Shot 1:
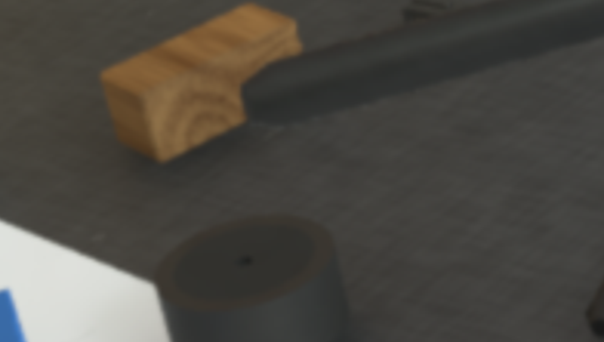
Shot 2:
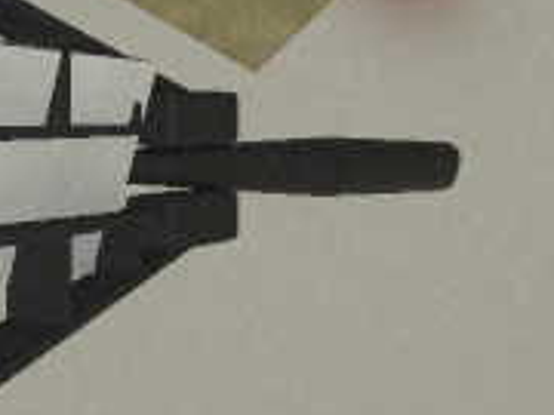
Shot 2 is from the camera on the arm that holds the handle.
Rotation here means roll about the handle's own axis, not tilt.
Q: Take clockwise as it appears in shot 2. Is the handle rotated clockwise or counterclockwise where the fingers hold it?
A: clockwise
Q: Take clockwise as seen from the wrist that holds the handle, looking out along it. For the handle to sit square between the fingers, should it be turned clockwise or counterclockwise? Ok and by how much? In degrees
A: 16° counterclockwise
